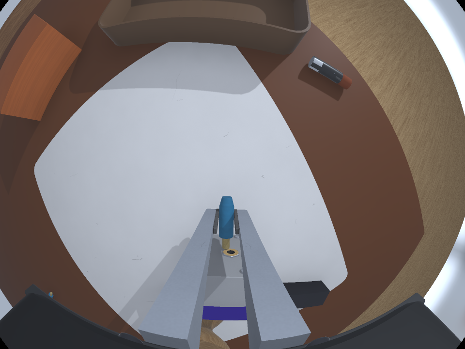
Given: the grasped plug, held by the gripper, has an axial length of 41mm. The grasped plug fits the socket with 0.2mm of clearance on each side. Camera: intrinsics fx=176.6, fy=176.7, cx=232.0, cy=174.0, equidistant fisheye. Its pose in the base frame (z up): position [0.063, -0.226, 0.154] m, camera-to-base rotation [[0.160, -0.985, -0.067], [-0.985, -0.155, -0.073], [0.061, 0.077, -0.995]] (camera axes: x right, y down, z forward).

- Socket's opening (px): (230, 252)
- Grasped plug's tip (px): (225, 248)
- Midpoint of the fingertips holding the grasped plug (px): (226, 211)
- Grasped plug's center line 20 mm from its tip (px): (226, 224)
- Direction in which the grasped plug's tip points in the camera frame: [-0.03, 0.99, 0.10]
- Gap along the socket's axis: 0.2 mm
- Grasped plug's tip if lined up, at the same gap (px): (230, 251)
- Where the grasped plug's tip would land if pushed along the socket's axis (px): (225, 248)

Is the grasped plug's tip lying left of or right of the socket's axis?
Left

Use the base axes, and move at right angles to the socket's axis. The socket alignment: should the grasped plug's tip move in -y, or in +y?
-y

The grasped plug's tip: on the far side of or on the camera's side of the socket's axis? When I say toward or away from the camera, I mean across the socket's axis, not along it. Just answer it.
Far side

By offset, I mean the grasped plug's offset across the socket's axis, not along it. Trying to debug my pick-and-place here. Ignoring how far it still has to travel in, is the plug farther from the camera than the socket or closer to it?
Farther

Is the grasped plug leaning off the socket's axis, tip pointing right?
Yes

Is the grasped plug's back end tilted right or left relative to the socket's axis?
Left

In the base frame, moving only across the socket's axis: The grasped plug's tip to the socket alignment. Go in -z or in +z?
+z

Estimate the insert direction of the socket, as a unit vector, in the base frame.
[-1.00, -0.10, 0.00]

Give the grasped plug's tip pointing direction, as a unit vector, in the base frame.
[-0.99, -0.13, -0.02]

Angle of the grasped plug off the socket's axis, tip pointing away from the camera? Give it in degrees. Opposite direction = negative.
2
